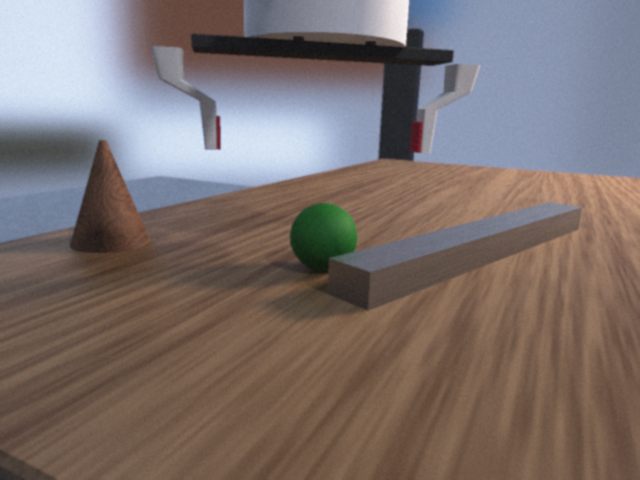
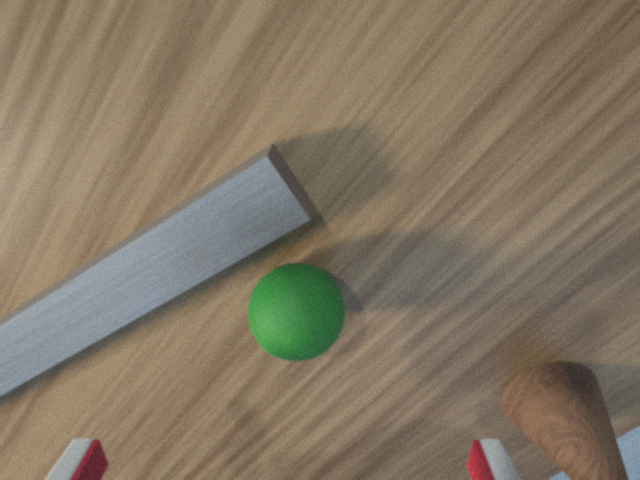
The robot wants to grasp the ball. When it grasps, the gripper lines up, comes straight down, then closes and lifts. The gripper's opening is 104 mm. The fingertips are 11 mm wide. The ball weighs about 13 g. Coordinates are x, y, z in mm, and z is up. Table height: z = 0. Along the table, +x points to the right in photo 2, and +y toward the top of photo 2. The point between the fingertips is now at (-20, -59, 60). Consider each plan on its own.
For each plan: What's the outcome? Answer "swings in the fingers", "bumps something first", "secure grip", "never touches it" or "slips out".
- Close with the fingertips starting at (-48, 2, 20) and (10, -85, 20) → secure grip
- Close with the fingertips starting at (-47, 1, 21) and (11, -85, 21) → secure grip
